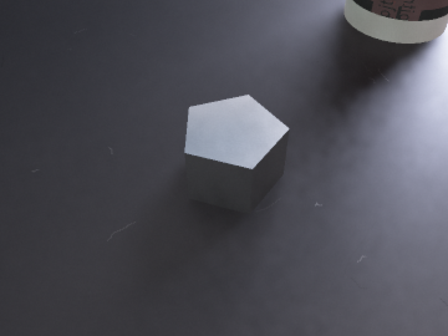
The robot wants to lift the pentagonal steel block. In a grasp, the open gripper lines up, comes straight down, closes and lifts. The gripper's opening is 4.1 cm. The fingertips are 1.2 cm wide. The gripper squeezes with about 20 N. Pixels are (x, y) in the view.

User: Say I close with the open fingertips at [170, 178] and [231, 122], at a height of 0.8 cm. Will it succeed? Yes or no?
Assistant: No
